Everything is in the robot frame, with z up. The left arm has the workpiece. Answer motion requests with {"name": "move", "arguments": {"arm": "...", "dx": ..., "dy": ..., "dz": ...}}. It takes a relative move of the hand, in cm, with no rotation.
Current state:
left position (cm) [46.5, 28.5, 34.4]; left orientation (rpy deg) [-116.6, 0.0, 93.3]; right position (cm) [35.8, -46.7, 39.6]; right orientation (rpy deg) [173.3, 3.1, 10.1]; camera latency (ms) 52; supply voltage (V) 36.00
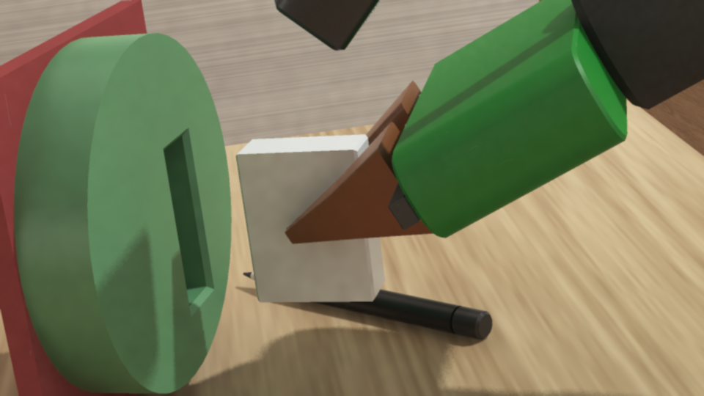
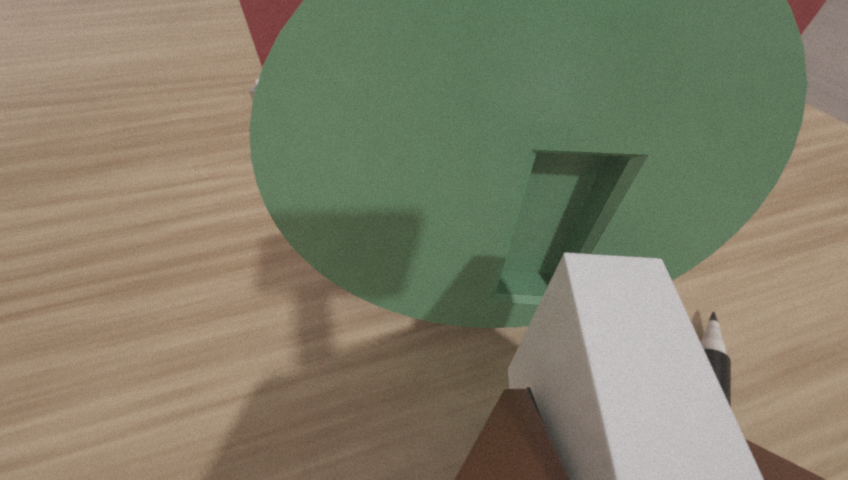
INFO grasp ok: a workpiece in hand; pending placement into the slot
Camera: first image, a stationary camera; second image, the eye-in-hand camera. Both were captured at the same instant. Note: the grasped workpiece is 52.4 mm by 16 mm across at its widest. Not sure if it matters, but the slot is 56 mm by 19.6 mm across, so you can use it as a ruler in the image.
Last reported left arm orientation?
[-116.6, 0.0, 93.3]
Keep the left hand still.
{"name": "move", "arguments": {"arm": "left", "dx": 0.0, "dy": 0.0, "dz": 0.0}}
